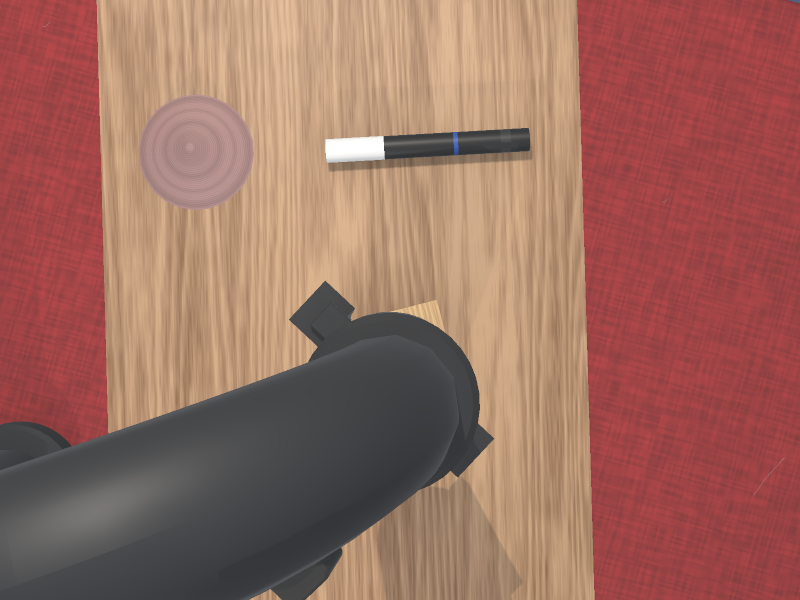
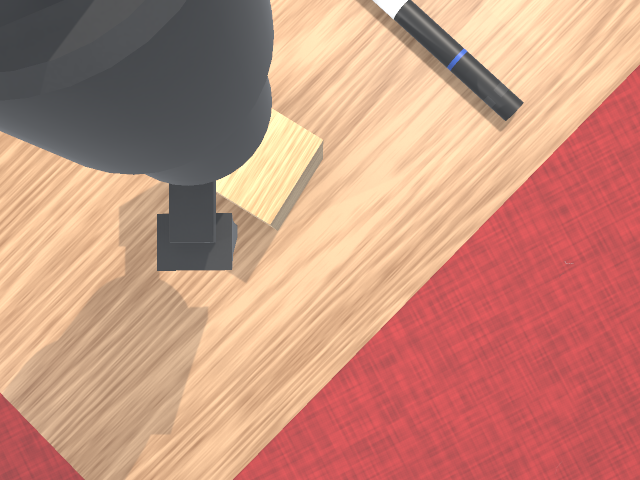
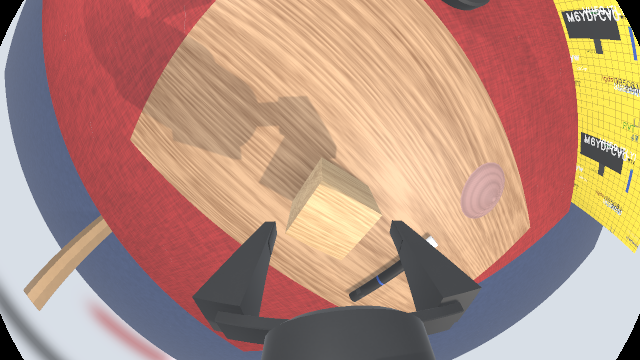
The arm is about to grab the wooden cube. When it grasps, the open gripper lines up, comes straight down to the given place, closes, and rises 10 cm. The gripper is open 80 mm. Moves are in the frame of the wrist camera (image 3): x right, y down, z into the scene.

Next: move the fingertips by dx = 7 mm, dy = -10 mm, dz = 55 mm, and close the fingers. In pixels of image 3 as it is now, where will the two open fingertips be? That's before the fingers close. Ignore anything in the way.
(294, 204) and (379, 203)

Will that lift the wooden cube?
No

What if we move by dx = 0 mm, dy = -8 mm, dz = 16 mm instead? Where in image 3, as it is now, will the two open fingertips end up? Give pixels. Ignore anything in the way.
(280, 212) and (384, 211)

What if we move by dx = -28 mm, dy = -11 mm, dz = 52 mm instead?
(258, 202) and (344, 203)

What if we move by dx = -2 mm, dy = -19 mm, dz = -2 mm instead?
(272, 200) and (389, 200)

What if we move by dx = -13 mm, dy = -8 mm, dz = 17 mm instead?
(264, 212) and (368, 212)

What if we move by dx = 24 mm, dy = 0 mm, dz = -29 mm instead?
(309, 239) and (440, 233)

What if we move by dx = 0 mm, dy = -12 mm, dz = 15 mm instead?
(280, 207) and (384, 206)

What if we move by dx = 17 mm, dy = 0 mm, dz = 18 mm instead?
(302, 222) and (402, 220)
